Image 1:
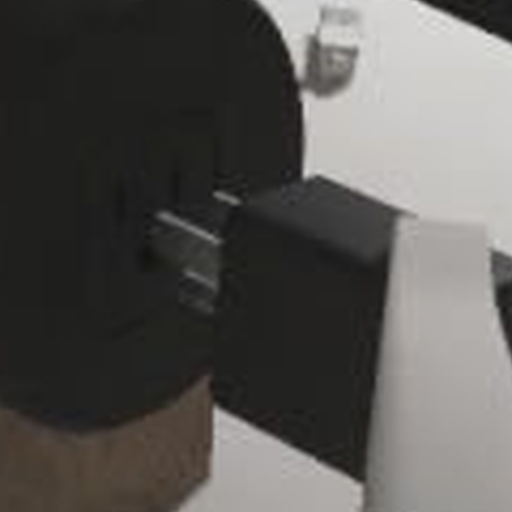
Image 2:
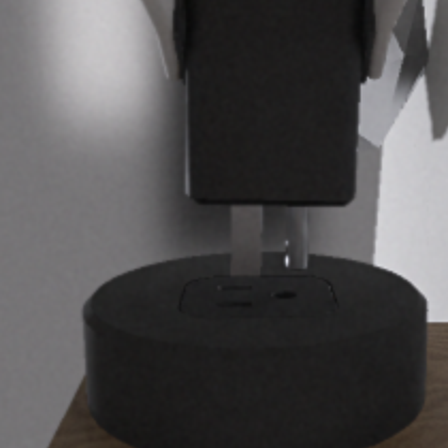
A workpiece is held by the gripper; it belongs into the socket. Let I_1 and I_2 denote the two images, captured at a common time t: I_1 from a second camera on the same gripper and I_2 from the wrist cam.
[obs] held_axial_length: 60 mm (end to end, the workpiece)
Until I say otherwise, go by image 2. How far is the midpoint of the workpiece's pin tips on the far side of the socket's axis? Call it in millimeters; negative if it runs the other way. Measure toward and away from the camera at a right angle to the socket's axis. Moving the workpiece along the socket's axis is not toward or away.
0.2
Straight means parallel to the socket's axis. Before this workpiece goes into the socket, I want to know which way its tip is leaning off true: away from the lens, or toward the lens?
Away from the lens
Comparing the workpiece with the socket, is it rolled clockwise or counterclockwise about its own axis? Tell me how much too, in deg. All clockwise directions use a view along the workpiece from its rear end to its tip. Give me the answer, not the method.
Clockwise, 2 degrees
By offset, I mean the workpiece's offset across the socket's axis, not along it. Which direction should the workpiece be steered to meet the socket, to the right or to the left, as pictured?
It should be steered to the left.
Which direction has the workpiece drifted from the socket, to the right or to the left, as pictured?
It has drifted to the right.
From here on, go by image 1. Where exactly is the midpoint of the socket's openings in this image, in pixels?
[151, 222]
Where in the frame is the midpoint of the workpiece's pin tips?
[182, 249]
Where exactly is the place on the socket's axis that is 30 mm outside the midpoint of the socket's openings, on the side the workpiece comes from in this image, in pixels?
[305, 282]
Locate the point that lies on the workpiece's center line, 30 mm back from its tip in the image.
[330, 320]
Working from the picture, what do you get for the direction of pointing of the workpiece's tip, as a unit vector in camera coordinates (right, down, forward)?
[-0.84, -0.38, 0.40]
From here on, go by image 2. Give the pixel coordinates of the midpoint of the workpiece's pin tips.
[270, 267]
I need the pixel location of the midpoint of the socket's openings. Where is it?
[258, 295]
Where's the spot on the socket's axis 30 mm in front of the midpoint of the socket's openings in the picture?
[256, 160]
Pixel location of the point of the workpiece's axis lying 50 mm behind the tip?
[274, 35]
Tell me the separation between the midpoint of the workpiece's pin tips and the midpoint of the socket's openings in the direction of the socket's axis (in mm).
6.2 mm
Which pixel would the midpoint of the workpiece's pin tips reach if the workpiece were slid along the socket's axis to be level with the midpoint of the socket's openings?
[270, 294]
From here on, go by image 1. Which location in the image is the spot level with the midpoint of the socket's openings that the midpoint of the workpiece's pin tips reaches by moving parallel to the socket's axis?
[151, 237]
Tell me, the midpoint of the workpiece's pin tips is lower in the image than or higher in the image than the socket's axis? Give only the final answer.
Lower
